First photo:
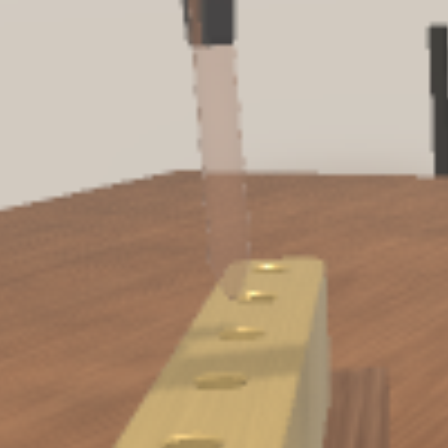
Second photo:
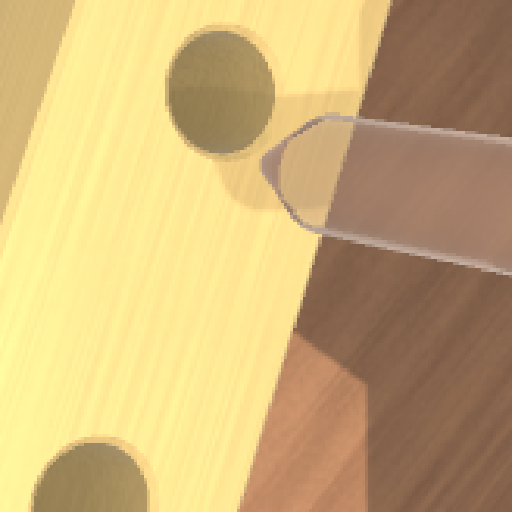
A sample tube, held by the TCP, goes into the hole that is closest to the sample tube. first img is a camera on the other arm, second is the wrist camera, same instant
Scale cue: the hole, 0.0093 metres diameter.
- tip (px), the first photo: (233, 298)
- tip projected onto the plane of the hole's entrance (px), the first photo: (234, 328)
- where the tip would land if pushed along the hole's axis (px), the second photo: (228, 164)
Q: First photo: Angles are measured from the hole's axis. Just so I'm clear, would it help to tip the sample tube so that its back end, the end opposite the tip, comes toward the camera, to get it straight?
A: Yes
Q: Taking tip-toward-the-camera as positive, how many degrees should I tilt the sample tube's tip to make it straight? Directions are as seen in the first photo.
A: -5 degrees
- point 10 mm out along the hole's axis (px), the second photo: (297, 88)
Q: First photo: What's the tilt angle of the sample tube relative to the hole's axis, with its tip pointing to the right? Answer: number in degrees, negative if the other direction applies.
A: 1
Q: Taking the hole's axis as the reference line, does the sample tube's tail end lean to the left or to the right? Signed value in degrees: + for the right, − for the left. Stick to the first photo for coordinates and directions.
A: -1
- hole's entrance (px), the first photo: (241, 334)
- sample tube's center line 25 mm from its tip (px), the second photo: (476, 200)
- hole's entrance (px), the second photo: (226, 92)
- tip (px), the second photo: (272, 164)
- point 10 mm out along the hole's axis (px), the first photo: (239, 286)
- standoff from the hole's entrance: 6 mm
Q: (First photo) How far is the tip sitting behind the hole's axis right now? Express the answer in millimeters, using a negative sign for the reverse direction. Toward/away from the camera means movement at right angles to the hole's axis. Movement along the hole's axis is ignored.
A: 5
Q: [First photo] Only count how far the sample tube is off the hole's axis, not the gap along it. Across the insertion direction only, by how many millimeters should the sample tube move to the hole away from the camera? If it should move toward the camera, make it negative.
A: -5 mm
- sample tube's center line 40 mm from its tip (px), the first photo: (217, 104)
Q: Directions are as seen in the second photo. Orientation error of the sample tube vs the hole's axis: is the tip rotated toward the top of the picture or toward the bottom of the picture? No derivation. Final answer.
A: up
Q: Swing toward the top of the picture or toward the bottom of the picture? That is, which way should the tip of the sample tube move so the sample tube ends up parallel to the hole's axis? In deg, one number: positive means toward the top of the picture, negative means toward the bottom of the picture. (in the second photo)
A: -5
